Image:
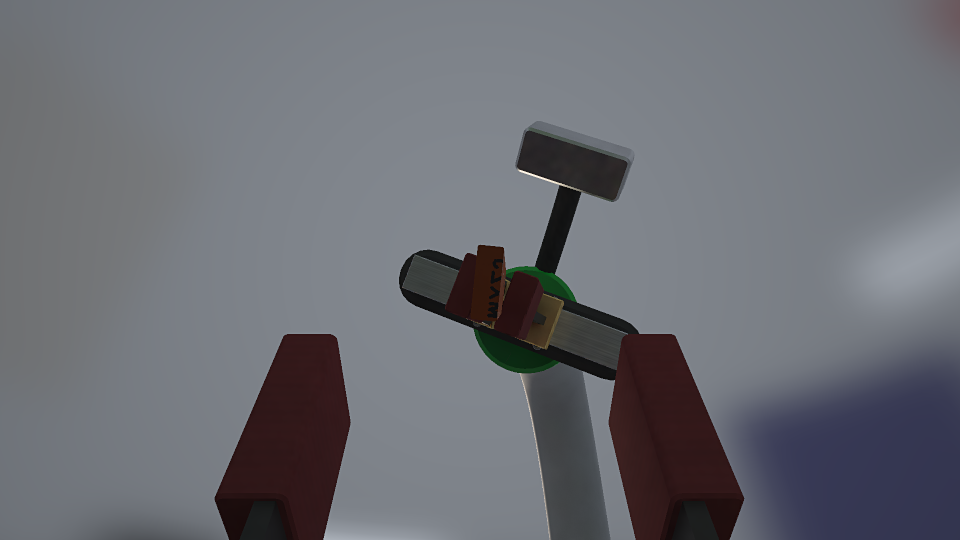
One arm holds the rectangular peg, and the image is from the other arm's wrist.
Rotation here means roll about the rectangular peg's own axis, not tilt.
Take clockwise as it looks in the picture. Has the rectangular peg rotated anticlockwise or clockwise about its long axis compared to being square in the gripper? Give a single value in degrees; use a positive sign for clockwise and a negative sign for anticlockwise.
-15
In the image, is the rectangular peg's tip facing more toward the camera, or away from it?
Toward
